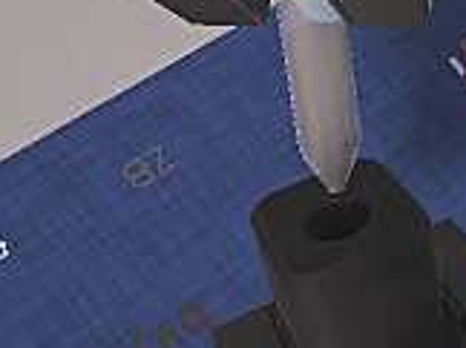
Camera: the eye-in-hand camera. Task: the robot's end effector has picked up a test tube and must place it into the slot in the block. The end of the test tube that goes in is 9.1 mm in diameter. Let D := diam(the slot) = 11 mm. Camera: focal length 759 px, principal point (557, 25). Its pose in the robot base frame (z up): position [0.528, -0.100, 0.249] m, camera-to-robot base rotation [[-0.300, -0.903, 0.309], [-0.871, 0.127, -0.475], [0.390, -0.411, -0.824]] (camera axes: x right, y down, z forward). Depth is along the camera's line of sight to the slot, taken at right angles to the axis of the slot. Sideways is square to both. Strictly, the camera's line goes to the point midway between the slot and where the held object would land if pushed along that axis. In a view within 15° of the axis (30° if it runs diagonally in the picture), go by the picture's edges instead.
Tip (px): (337, 188)
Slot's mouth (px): (336, 217)
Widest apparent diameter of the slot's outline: 72 px
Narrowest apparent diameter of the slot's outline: 42 px
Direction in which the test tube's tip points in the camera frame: [-0.02, 0.89, 0.45]
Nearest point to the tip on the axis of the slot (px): (329, 186)
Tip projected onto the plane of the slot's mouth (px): (344, 219)
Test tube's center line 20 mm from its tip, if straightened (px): (311, 78)
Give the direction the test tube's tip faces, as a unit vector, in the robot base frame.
[-0.66, -0.08, -0.75]
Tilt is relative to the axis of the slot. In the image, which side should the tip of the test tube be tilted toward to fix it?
Right
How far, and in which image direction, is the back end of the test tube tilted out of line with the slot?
4° to the right
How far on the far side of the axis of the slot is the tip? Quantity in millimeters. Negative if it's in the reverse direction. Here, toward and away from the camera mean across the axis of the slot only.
-0.9
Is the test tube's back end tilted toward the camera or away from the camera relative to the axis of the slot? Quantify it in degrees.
2° toward
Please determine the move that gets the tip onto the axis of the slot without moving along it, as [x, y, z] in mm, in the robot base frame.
[0.7, 0.9, -0.8]
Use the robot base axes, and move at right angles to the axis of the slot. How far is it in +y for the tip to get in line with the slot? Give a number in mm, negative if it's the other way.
0.9
